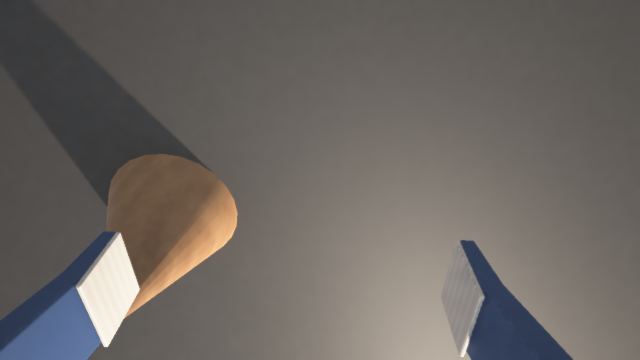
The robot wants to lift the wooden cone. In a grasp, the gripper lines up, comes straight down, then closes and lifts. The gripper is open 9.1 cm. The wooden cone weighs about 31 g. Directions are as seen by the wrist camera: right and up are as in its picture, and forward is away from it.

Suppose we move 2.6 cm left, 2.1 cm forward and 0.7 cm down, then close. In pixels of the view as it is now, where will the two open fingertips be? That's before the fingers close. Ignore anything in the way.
(85, 269) and (349, 276)

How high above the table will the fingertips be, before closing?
4.0 cm

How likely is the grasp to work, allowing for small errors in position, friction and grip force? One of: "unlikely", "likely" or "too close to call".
likely

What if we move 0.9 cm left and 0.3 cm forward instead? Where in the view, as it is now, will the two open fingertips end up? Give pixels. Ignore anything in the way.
(106, 260) and (415, 267)

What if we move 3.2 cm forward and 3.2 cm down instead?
(173, 328) and (418, 334)

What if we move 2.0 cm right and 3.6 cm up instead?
(200, 135) and (518, 142)

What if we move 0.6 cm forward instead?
(140, 257) and (440, 265)
